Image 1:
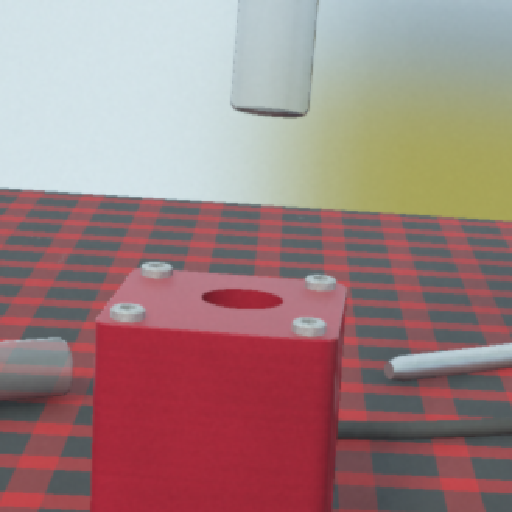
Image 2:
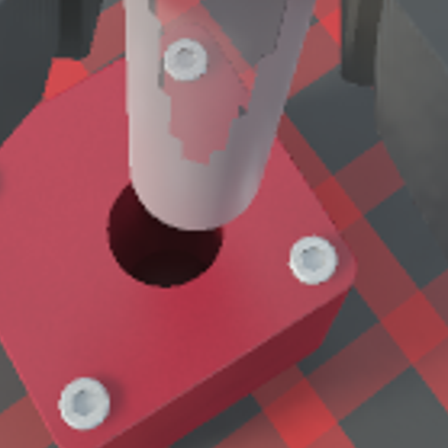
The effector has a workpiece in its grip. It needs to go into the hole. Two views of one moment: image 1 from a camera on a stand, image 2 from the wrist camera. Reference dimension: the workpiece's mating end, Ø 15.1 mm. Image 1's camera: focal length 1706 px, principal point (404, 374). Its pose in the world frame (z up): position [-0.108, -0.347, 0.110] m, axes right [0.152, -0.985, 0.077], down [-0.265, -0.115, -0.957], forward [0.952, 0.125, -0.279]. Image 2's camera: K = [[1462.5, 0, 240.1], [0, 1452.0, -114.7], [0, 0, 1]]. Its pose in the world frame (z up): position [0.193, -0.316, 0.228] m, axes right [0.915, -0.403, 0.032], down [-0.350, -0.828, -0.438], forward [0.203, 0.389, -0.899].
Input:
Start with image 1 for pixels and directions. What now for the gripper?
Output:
Move the workpiece 0.32 cm to the left and 0.25 cm toward the viewer. Then guide it straight in.
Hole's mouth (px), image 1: (242, 298)
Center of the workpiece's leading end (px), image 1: (269, 112)
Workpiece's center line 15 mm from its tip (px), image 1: (275, 31)
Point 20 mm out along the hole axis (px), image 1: (247, 197)
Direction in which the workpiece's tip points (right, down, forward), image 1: [-0.10, 0.96, 0.26]
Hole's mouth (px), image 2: (165, 228)
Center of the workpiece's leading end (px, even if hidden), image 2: (196, 166)
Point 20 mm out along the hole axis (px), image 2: (163, 191)
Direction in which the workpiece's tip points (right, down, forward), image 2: [-0.06, 0.43, 0.90]
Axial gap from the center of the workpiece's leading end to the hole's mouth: 3.61 cm
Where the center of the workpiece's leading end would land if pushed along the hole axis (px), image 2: (195, 235)
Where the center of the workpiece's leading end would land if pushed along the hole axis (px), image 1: (259, 296)
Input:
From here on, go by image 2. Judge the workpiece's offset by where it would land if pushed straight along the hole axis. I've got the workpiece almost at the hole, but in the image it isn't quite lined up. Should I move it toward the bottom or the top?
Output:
top
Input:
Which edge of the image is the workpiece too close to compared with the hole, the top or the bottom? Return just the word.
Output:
bottom
